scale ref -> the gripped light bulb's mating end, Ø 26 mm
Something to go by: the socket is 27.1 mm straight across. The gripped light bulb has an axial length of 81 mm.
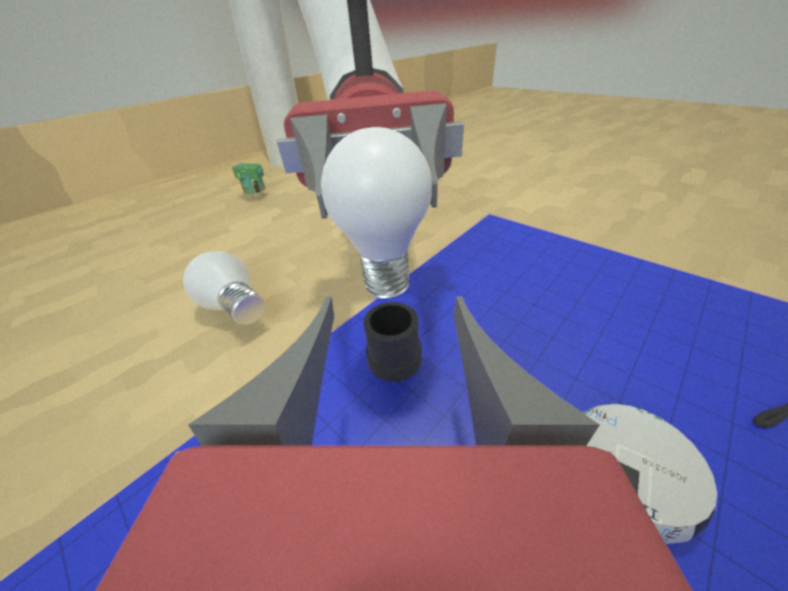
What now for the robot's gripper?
It's lined up and straight, so guide it straight in.
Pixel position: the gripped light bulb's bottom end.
[387, 284]
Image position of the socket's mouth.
[390, 319]
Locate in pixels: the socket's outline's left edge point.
[369, 321]
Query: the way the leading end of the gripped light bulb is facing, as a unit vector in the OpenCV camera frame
[0.07, 0.75, 0.66]
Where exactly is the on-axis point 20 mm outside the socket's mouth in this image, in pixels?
[388, 295]
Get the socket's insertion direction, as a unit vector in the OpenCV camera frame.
[0.07, 0.75, 0.66]
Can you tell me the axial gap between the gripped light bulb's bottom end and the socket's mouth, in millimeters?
28 mm
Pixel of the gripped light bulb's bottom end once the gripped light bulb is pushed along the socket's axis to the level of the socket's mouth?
[390, 319]
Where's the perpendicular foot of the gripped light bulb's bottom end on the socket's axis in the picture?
[387, 284]
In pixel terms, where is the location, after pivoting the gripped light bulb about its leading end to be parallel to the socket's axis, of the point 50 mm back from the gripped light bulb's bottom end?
[378, 202]
